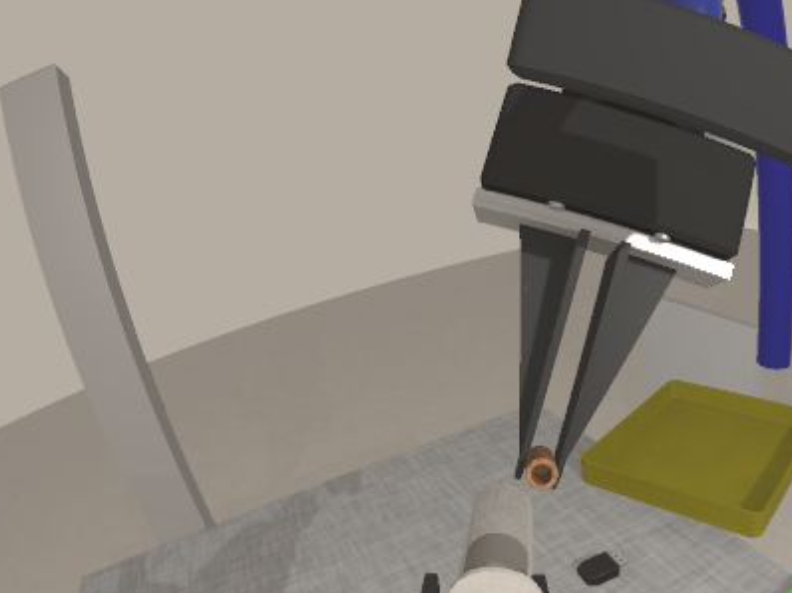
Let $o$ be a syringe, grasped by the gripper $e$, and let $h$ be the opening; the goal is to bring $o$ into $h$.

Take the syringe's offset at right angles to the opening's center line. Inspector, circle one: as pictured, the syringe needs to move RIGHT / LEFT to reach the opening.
Right

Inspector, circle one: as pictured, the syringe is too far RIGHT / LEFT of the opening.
Left

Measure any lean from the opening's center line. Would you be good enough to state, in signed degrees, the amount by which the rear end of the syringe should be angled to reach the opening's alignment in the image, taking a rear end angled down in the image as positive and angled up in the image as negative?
-11°

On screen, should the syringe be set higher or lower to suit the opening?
higher

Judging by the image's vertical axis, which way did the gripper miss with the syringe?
Down

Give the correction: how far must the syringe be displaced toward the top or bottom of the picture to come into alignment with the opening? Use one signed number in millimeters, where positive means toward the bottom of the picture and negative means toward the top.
-2 mm
